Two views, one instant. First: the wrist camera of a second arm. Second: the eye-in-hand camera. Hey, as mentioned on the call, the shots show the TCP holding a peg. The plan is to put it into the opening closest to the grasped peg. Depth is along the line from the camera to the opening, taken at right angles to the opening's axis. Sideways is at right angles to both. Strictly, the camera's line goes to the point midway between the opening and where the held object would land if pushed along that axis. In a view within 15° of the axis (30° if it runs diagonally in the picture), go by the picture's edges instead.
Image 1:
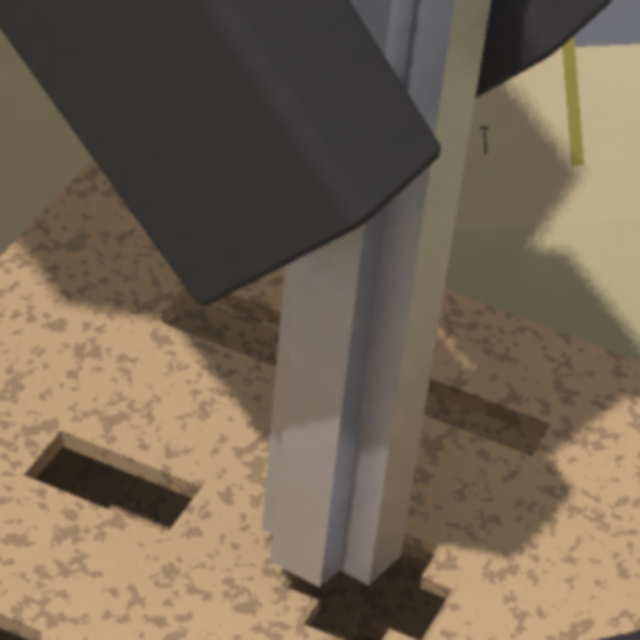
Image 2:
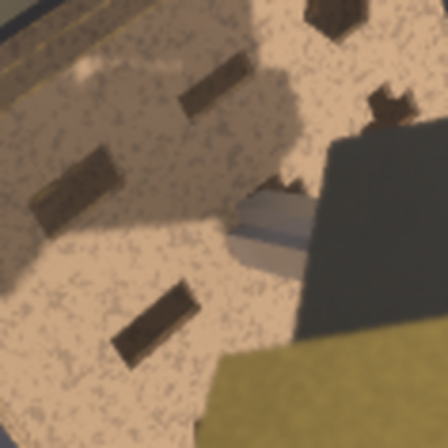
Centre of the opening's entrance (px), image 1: (371, 584)
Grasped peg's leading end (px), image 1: (330, 548)
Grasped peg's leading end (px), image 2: (259, 230)
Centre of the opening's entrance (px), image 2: (281, 217)
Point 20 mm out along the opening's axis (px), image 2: (365, 246)
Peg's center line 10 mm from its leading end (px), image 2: (295, 237)
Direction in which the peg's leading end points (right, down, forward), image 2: [-0.61, 0.02, 0.79]
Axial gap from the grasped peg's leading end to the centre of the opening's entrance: 0.9 mm
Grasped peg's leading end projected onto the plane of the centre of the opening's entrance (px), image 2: (256, 229)
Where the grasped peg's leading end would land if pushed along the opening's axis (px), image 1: (330, 555)
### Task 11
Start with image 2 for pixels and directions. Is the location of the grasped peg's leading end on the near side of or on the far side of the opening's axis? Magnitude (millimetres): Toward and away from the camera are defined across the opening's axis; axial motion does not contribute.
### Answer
4.1 mm to the near side
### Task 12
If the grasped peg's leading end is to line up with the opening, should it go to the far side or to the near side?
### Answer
Far side
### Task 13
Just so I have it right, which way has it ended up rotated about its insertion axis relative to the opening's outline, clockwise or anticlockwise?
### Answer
Clockwise
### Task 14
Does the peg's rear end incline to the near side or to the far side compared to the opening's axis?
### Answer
Near side
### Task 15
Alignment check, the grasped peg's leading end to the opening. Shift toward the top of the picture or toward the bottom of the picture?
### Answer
Up
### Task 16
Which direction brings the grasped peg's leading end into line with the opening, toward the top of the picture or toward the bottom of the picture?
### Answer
Up
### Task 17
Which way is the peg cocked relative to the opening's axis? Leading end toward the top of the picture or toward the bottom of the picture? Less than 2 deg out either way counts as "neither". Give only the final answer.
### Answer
Down
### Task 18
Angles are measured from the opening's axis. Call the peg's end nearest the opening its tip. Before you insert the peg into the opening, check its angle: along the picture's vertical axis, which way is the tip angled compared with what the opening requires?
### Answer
Down
